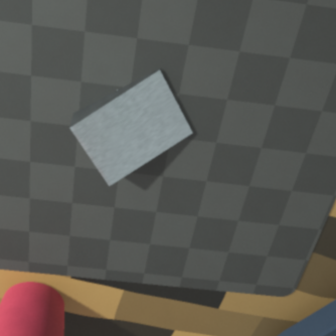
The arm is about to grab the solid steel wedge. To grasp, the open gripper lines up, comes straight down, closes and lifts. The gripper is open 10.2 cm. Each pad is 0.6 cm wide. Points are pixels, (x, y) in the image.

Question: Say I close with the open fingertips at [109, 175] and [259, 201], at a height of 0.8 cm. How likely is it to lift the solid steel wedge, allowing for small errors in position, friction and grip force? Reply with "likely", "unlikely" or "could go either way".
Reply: unlikely
